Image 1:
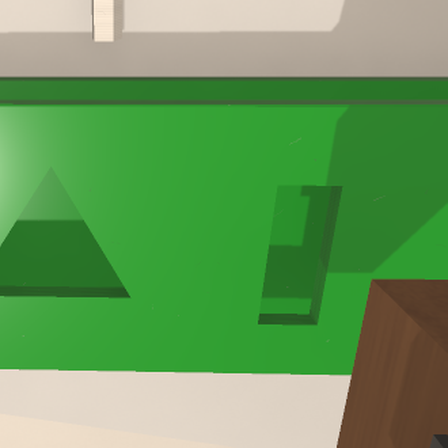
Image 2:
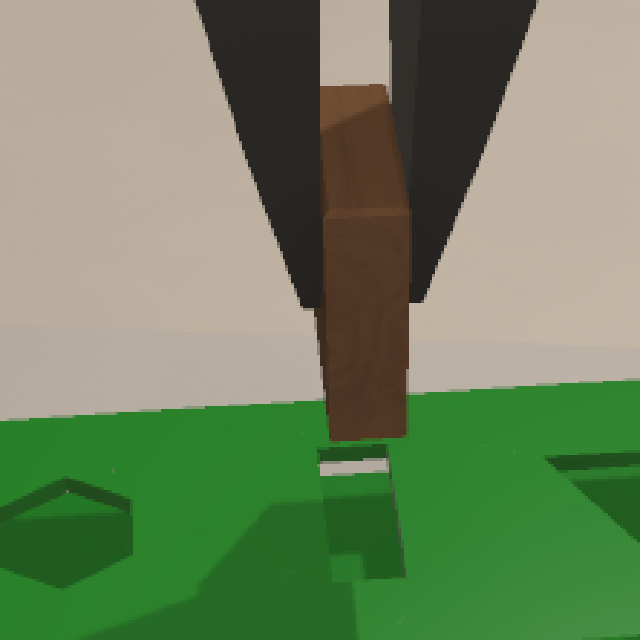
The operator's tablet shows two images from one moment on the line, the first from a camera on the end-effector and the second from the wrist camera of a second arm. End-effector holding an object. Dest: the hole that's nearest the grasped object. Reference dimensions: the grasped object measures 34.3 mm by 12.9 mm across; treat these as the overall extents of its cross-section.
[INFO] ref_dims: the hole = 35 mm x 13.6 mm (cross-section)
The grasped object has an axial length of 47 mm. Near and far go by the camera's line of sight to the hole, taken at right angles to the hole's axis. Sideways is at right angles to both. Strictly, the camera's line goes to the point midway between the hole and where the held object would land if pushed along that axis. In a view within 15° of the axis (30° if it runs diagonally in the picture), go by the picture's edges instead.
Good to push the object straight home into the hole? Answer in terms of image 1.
Yes. It's lined up and straight, so push it straight in.
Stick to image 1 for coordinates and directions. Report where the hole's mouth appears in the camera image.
[298, 258]
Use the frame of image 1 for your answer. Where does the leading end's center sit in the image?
[389, 366]
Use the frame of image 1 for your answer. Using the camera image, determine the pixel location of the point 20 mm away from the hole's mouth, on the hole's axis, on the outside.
[345, 314]
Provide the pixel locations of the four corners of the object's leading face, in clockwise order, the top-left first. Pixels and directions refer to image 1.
[373, 280], [444, 281], [403, 443], [339, 442]
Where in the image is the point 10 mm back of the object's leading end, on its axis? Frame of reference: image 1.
[429, 414]
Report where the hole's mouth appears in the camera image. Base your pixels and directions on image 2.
[360, 510]
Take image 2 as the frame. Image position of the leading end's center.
[359, 375]
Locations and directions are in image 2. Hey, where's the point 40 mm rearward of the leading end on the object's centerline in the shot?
[356, 180]
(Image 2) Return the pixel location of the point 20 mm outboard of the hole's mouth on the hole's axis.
[360, 432]
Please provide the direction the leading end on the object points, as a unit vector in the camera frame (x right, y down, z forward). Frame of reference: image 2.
[0.00, 0.67, 0.74]
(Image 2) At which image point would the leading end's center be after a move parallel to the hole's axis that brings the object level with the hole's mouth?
[360, 509]
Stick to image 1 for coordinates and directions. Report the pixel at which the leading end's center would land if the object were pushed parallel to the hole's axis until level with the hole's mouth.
[298, 258]
